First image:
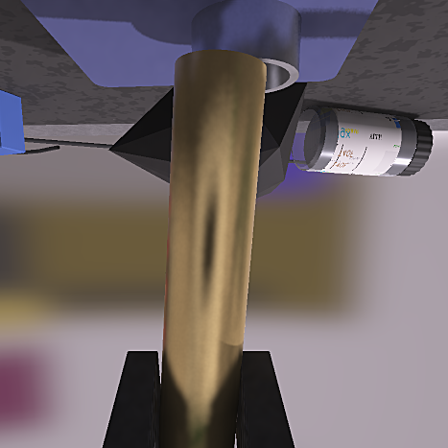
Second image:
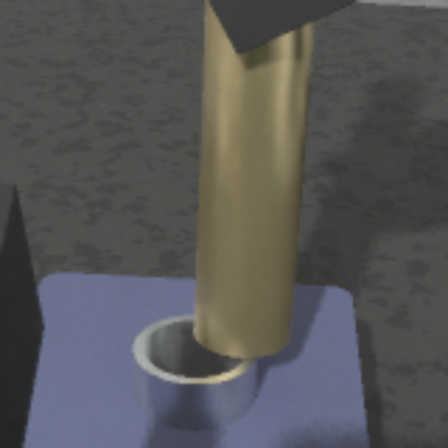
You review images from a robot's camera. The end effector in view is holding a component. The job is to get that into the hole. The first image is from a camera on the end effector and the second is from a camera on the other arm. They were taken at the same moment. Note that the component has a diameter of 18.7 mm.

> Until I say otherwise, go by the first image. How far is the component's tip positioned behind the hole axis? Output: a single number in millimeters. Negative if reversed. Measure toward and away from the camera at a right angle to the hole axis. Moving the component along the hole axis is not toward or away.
-8.5
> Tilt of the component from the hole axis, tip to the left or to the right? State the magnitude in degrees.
3° right
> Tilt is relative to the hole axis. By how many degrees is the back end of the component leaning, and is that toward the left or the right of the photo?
3°, toward the left.
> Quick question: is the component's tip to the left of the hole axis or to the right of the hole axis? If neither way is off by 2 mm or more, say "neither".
Left
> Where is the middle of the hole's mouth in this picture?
(244, 78)
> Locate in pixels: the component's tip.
(220, 68)
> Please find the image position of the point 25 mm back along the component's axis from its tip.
(212, 198)
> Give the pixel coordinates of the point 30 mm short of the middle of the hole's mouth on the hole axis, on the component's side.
(241, 221)
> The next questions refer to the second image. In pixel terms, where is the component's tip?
(242, 332)
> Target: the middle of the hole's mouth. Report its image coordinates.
(195, 348)
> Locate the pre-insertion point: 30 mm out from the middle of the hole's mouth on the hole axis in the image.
(199, 204)
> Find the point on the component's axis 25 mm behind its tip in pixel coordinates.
(249, 212)
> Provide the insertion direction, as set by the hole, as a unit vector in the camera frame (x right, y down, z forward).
[-0.05, 0.89, 0.45]
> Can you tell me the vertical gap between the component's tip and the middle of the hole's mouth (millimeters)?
0.7
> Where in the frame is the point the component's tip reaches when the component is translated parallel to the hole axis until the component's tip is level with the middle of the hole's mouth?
(242, 336)
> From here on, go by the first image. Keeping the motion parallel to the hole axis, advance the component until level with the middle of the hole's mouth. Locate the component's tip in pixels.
(220, 64)
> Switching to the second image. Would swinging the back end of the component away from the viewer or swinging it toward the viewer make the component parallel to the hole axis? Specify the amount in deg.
3° toward
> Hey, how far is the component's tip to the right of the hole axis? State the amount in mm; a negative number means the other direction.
+8.8
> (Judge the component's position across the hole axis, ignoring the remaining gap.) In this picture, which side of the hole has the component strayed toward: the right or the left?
It has strayed toward the right.
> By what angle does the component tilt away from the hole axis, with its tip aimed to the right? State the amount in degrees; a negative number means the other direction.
0
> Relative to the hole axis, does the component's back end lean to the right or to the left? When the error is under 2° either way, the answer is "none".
none
